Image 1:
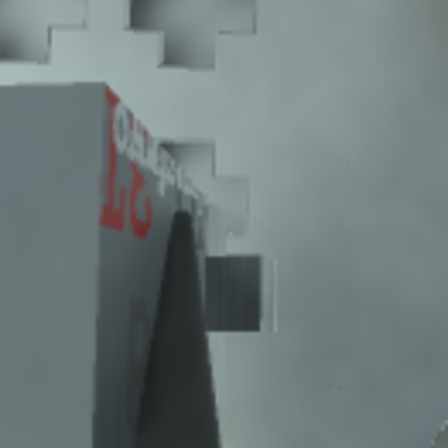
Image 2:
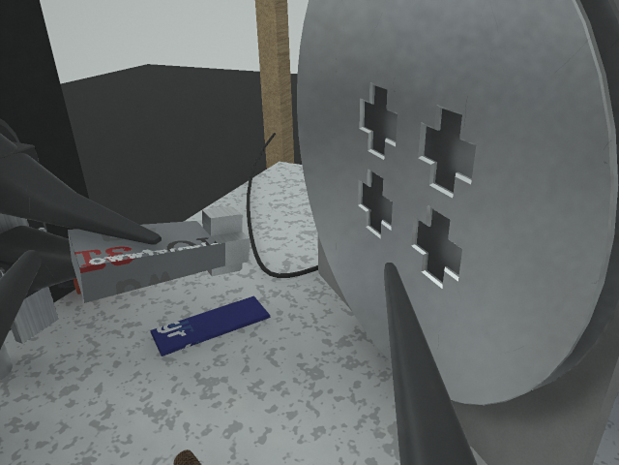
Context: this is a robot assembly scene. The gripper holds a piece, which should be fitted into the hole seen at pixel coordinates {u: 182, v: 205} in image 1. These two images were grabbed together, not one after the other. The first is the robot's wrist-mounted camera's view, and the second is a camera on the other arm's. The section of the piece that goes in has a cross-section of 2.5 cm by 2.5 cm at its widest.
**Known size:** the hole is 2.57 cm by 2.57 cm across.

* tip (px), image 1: [192, 296]
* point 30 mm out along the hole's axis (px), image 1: [159, 201]
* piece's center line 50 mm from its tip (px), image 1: [71, 281]
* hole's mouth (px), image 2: [374, 203]
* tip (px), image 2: [237, 238]
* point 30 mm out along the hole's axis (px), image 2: [308, 218]
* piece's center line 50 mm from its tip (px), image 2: [109, 258]
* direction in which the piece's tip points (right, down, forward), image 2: [0.87, -0.14, 0.48]
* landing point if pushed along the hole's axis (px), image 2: [357, 211]
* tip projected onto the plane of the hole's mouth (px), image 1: [226, 276]
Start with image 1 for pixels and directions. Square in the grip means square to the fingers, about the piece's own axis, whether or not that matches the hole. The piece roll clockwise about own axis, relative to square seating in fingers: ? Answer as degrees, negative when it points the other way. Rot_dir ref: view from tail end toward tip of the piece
-2
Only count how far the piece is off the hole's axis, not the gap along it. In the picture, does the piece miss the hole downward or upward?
It misses downward in the picture.
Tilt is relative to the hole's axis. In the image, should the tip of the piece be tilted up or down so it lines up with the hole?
up
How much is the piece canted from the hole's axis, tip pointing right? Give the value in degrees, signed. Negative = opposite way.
+7
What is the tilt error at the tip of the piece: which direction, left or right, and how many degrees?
Right, 7°
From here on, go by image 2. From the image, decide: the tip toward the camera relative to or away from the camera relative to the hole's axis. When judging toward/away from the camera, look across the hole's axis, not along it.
away
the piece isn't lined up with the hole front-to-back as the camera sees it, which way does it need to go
forward, toward the camera
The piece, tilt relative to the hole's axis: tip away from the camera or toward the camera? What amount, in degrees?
away, 8°
